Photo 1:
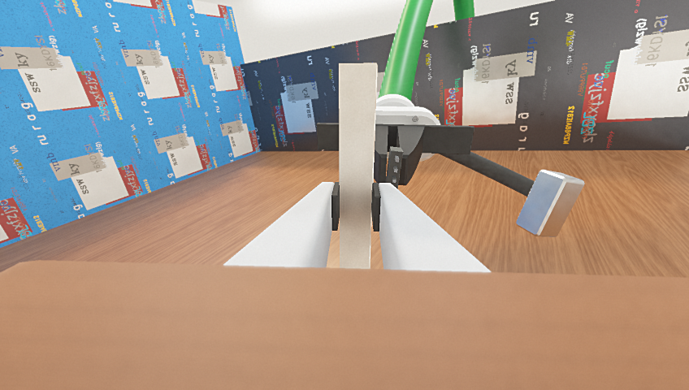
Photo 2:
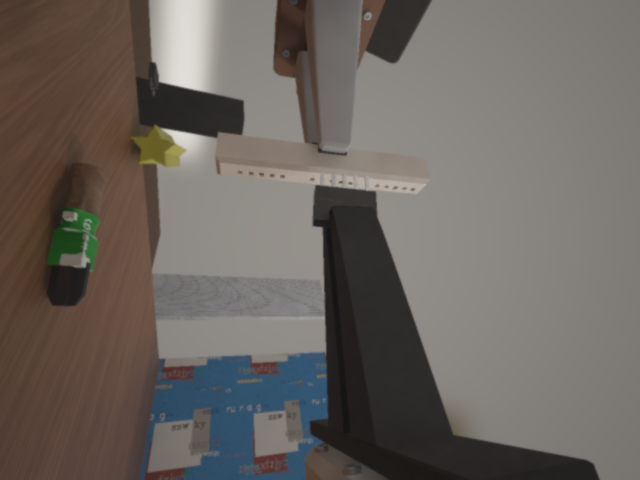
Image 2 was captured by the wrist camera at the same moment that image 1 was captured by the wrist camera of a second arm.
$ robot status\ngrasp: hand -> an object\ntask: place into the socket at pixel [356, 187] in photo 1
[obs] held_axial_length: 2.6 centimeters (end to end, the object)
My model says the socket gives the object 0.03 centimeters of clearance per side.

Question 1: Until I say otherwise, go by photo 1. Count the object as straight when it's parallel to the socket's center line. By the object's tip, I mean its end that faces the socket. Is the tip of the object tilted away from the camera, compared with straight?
No
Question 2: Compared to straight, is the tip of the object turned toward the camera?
Yes
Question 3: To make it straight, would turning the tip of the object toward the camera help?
No
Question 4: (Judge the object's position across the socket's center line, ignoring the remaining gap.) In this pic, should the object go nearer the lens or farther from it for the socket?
Farther
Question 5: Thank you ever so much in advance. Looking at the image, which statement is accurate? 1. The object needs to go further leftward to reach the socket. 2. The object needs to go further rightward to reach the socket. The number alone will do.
1
